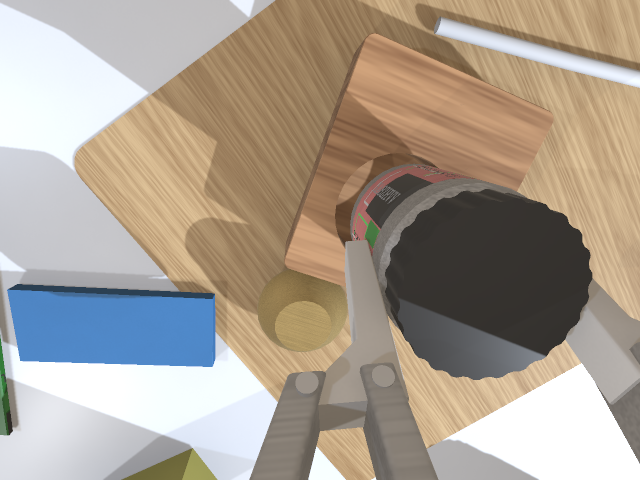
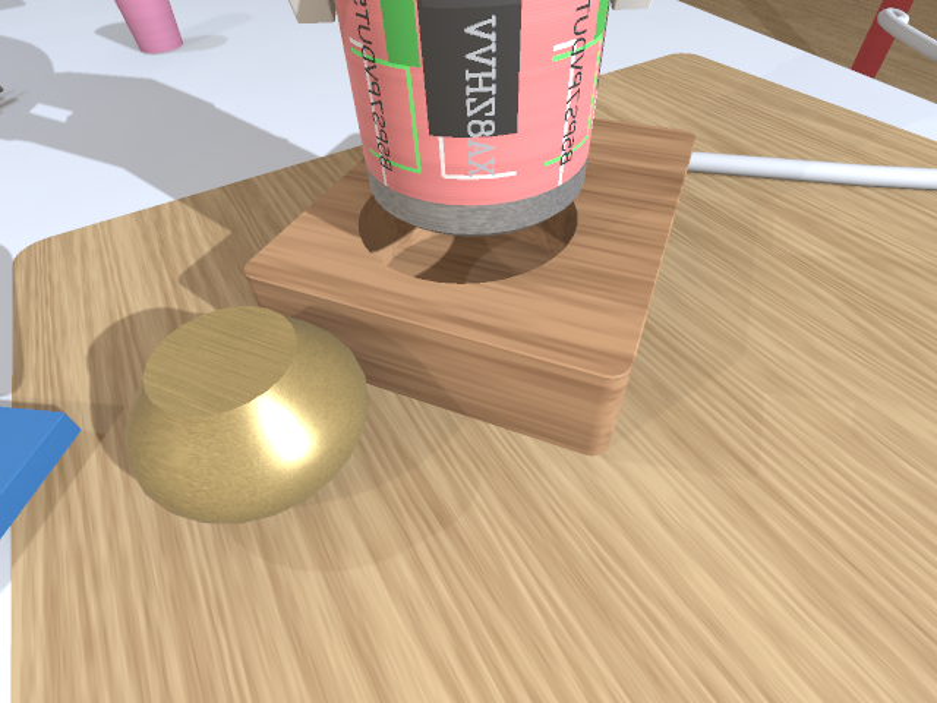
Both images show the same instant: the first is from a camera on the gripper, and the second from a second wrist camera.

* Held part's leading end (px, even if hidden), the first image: [407, 222]
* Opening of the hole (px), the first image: [395, 215]
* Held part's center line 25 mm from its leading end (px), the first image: [429, 240]
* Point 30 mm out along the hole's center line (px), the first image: [418, 234]
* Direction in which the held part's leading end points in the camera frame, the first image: [-0.06, -0.30, 0.95]
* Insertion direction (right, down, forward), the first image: [-0.06, -0.29, 0.96]
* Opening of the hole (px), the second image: [467, 213]
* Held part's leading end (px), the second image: [476, 179]
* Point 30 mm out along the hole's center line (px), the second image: [462, 81]
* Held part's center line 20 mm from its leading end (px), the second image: [474, 87]
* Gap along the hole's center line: 9.3 mm
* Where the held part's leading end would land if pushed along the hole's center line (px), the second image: [477, 215]
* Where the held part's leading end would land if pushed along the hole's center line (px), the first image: [401, 217]
